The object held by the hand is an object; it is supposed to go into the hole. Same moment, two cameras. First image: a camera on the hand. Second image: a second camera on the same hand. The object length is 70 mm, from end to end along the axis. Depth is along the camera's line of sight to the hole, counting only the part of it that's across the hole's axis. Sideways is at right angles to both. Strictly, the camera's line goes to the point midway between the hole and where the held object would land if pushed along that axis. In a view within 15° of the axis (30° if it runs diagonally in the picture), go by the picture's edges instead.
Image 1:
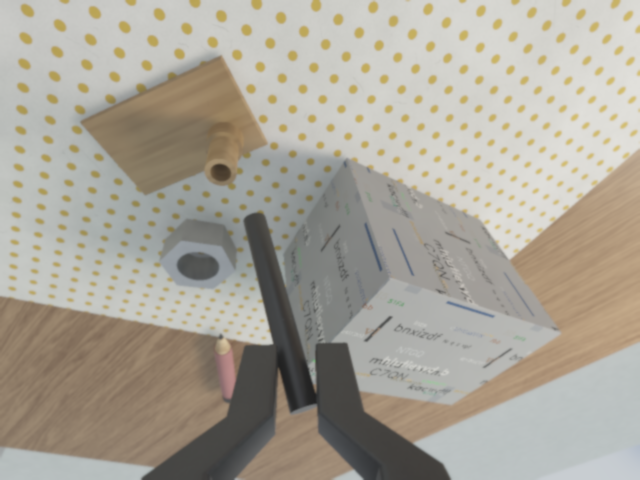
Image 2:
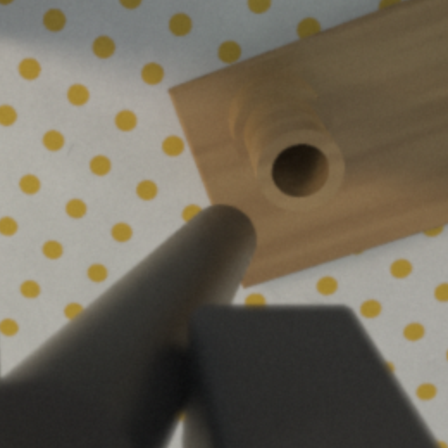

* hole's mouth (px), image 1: (220, 172)
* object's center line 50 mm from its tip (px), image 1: (287, 343)

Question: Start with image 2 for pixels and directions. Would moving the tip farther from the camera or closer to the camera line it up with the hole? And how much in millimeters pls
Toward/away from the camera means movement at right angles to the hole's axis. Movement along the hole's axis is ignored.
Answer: farther, 7 mm

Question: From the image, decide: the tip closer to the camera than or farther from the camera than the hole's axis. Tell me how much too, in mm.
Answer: closer, 7 mm
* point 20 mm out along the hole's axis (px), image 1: (216, 199)
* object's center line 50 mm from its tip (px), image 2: (137, 350)
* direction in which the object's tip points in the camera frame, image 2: [0.26, -0.08, 0.96]
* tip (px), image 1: (254, 219)

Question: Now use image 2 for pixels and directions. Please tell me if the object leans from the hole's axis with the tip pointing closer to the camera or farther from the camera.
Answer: farther
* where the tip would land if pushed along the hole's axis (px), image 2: (207, 157)

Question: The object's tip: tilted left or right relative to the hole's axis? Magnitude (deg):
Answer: right, 5.0 deg

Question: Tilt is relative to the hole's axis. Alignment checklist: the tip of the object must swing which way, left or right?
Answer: left
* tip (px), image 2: (221, 239)
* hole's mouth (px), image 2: (300, 170)
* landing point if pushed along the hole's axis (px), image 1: (255, 174)
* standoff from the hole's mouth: 32 mm
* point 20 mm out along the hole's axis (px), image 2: (323, 218)

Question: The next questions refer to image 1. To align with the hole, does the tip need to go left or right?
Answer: left

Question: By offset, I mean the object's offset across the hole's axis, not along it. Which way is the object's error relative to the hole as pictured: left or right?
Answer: Right
